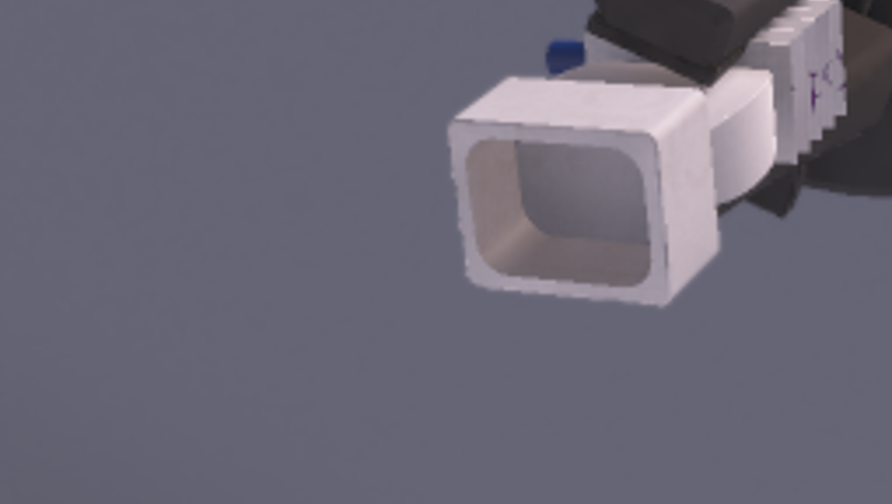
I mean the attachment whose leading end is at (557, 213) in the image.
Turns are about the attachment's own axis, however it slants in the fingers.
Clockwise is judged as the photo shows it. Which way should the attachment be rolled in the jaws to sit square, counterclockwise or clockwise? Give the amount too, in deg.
clockwise, 23.1°

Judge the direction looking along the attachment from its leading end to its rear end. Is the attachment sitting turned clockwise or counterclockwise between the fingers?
counterclockwise

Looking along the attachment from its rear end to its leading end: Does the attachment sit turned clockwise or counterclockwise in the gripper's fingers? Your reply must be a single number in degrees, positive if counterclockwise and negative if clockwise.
-23.1
